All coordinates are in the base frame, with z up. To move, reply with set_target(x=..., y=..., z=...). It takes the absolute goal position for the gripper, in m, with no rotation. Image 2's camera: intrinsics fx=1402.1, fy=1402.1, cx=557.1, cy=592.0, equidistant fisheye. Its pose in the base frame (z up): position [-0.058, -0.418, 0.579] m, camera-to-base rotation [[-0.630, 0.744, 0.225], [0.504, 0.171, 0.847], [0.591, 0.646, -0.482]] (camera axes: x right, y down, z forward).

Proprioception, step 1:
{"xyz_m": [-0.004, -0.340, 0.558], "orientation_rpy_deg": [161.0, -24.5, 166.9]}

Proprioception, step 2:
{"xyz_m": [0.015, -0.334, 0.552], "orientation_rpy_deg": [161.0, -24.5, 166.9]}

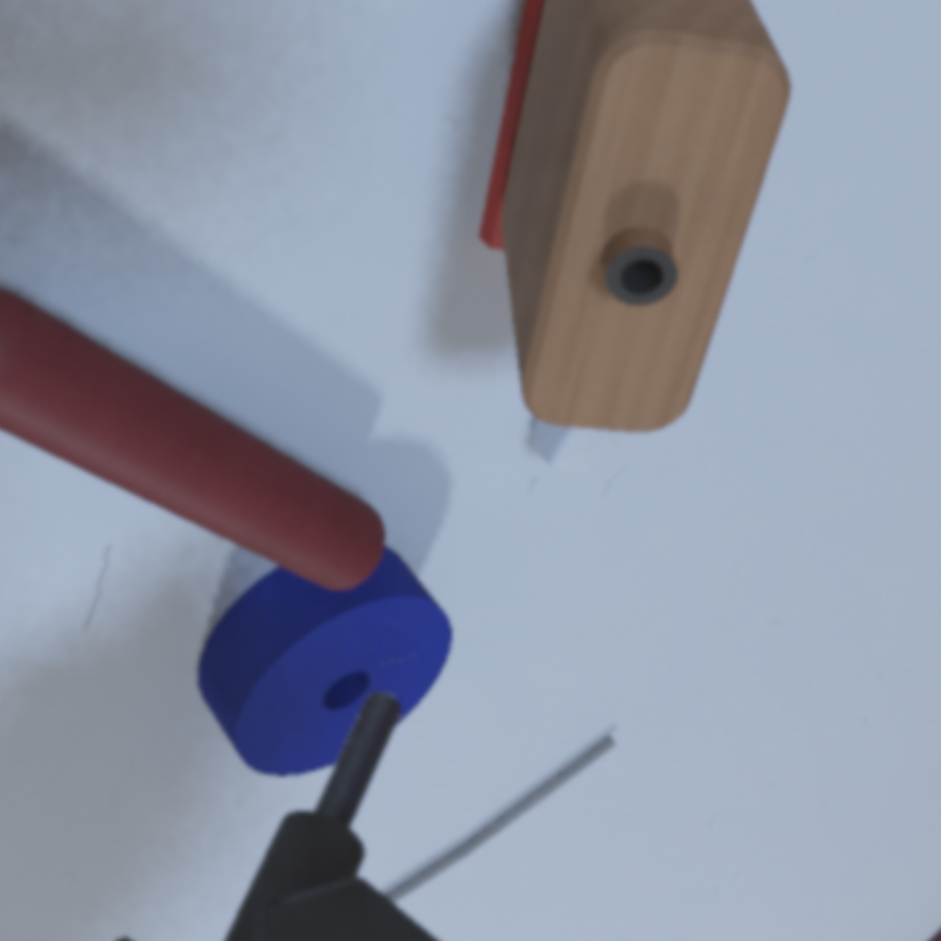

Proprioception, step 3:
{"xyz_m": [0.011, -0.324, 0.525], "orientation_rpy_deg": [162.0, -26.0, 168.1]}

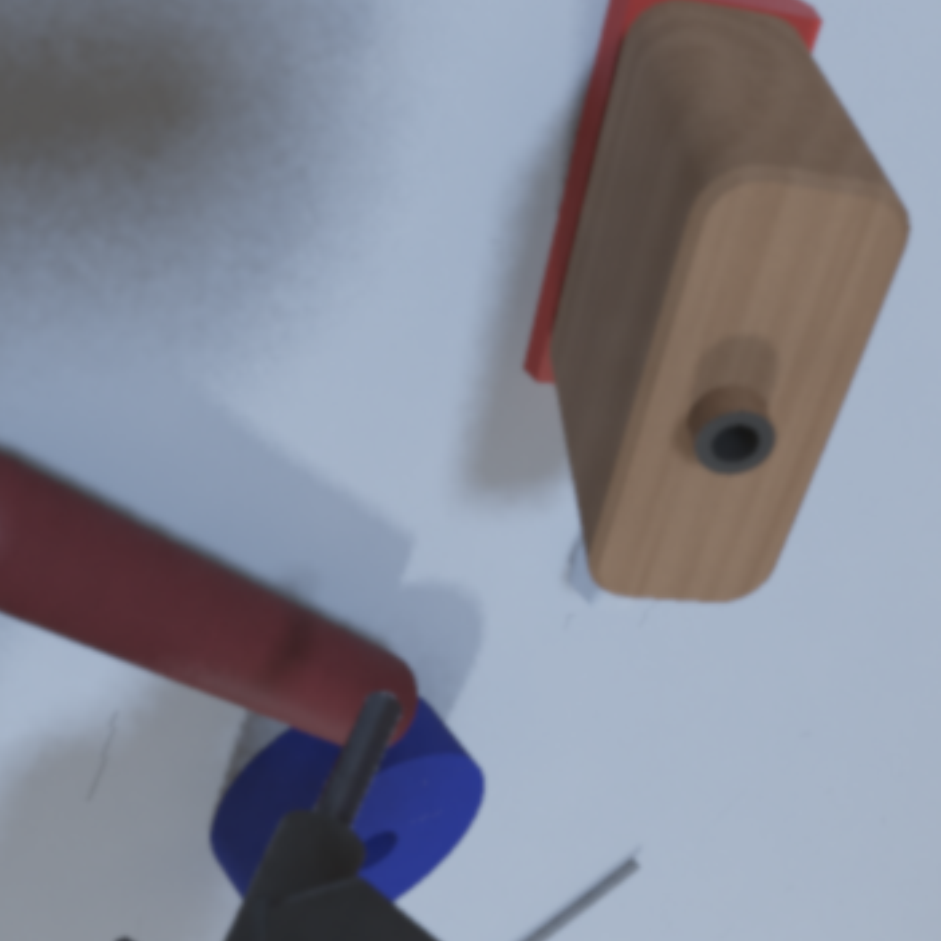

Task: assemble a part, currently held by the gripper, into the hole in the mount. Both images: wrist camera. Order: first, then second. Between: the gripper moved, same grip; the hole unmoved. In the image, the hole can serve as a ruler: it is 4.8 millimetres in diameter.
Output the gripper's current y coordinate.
-0.324 m

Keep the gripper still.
set_target(x=0.011, y=-0.324, z=0.525)
